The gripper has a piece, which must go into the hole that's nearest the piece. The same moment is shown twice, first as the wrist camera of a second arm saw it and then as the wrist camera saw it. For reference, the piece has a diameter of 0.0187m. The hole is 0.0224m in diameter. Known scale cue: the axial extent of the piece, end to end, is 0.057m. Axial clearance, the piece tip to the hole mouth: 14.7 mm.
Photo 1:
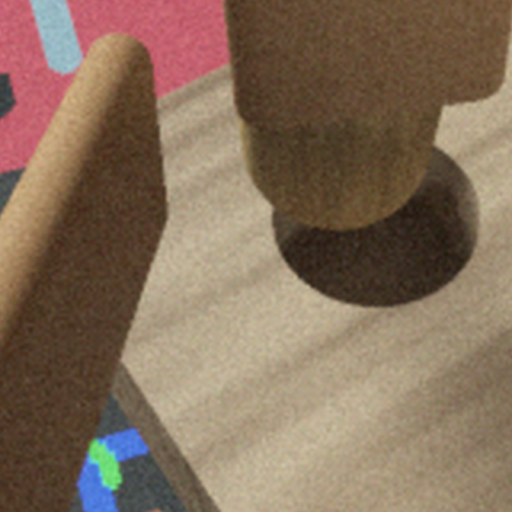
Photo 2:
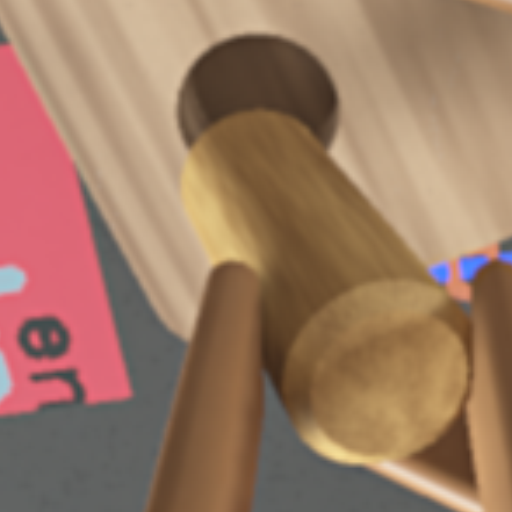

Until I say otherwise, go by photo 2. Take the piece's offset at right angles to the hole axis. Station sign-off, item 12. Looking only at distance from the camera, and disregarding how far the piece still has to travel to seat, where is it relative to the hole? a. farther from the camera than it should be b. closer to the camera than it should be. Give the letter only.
a

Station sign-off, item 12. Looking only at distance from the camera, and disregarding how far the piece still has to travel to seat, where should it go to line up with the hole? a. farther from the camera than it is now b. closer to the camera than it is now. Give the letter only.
b

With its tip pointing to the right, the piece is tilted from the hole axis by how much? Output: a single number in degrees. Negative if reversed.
-16.7
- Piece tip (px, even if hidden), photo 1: (336, 143)
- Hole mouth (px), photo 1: (377, 215)
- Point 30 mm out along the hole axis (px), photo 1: (380, 41)
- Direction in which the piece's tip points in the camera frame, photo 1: [-0.09, 0.29, 0.95]
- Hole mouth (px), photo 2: (257, 112)
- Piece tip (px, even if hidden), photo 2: (250, 176)
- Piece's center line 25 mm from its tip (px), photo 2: (300, 250)
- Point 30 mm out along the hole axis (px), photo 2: (238, 185)
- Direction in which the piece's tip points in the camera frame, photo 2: [-0.30, -0.45, 0.84]
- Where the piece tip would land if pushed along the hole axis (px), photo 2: (259, 141)
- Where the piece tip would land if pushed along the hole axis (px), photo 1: (338, 222)

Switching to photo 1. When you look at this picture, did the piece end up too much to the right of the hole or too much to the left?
left

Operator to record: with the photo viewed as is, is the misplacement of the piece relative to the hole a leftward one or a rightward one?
Leftward
